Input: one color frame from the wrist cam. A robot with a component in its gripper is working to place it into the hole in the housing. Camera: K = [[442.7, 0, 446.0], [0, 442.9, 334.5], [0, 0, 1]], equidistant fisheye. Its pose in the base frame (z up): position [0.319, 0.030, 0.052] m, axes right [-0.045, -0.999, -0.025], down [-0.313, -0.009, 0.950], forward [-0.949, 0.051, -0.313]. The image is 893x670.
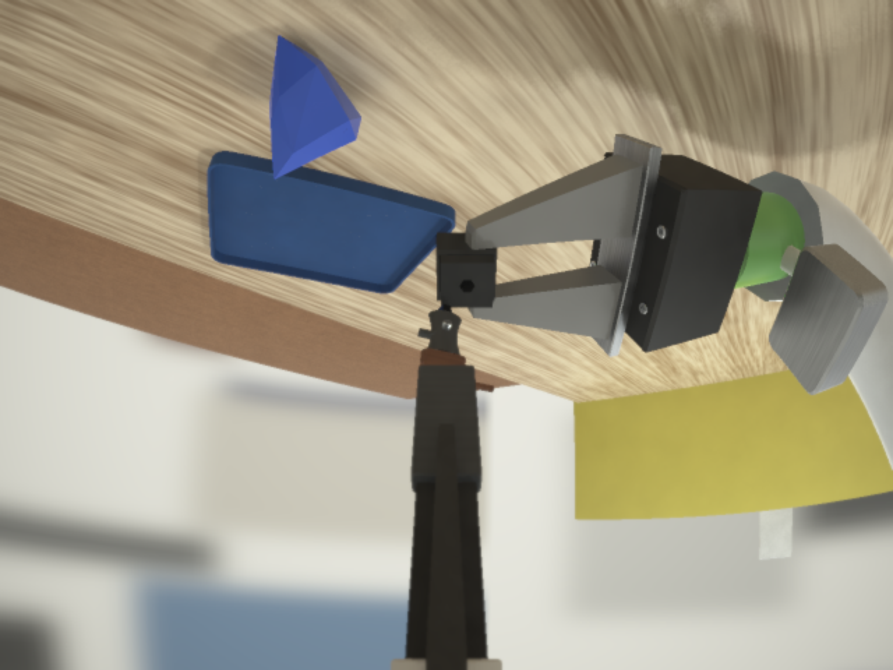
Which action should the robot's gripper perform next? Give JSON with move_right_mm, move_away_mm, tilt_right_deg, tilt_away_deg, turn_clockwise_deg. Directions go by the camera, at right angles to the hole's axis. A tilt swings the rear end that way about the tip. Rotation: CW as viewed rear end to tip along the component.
{"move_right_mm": 7.7, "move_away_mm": -8.6, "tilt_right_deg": 1, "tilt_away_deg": -1, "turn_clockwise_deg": -16}

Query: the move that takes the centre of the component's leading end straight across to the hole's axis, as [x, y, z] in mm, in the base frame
[6.9, -7.6, -5.4]

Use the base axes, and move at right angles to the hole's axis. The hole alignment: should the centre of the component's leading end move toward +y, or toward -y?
-y

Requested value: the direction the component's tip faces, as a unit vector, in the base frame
[-0.57, 0.03, -0.82]
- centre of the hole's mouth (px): (467, 286)
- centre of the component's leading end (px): (445, 309)
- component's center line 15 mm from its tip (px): (444, 335)
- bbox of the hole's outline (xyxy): [459, 280, 474, 292]
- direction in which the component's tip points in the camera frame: [0.02, -0.60, 0.80]
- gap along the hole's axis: 0.7 mm
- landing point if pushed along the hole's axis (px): (445, 308)
